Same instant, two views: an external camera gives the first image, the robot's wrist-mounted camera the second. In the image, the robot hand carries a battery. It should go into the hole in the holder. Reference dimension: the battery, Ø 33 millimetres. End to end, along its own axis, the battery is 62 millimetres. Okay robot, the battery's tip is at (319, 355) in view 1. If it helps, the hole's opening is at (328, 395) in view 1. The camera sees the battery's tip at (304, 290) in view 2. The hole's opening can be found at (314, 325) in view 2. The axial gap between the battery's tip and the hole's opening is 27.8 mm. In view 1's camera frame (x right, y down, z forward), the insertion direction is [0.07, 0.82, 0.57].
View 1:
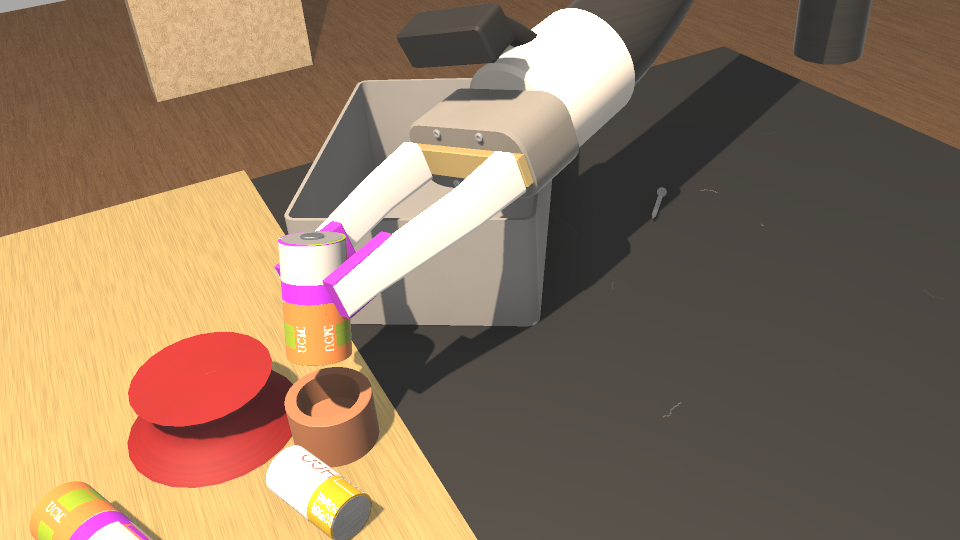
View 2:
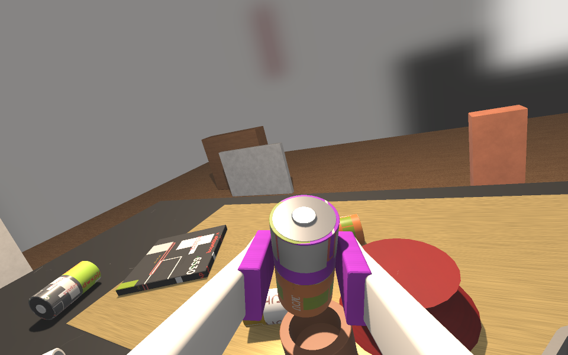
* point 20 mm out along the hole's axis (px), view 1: (321, 366)
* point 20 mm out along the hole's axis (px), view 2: (307, 300)
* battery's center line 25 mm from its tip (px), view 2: (304, 264)
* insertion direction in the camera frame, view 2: [0.24, 0.93, 0.29]
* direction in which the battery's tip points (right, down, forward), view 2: [0.05, 0.81, 0.58]
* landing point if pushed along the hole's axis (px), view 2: (314, 325)
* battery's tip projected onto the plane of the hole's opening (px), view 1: (328, 395)

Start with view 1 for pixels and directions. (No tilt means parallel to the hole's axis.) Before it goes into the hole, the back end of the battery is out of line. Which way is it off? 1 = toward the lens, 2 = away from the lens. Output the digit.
2

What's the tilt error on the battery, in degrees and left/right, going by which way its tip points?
8.5° left

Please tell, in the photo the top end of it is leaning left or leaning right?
right
